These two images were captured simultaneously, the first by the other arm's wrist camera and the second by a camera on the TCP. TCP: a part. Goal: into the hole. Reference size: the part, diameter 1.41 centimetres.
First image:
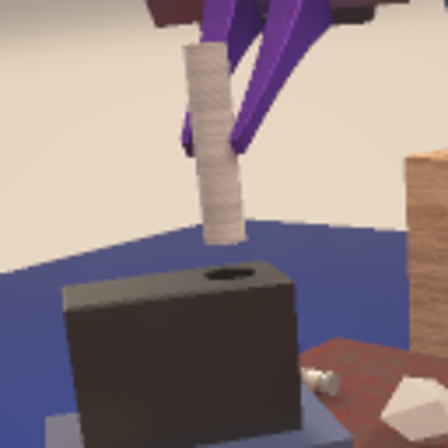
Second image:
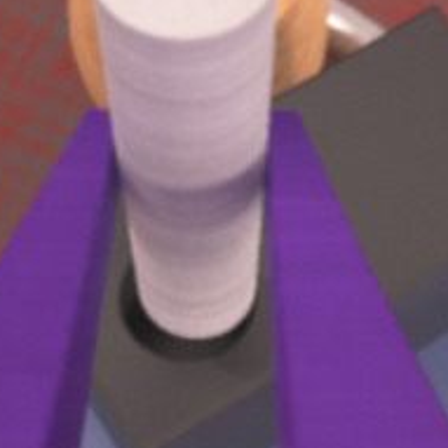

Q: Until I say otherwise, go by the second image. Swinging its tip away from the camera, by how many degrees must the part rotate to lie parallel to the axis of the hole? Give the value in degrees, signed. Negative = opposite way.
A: 1
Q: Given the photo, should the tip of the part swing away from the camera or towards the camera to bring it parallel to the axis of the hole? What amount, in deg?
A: Away, 1°
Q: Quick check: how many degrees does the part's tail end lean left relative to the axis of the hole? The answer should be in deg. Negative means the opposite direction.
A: -1
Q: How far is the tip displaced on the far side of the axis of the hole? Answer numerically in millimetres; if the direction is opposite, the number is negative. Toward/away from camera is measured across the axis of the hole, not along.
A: -2
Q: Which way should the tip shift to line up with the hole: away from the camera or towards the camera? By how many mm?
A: Away, 2 mm
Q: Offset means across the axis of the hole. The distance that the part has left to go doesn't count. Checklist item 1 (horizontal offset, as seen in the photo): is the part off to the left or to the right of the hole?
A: Right
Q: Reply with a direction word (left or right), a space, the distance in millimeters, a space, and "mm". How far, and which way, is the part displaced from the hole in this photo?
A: right 1 mm
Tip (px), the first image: (225, 240)
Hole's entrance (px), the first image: (230, 273)
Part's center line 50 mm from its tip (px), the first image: (209, 91)
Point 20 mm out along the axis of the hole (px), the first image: (225, 214)
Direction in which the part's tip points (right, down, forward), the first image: [0.10, 0.94, 0.31]
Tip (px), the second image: (197, 283)
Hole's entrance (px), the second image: (186, 295)
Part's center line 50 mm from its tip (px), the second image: (188, 71)
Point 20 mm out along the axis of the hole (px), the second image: (181, 239)
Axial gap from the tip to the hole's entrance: 11 mm
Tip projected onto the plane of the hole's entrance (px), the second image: (198, 311)
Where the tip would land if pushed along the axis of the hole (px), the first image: (227, 271)
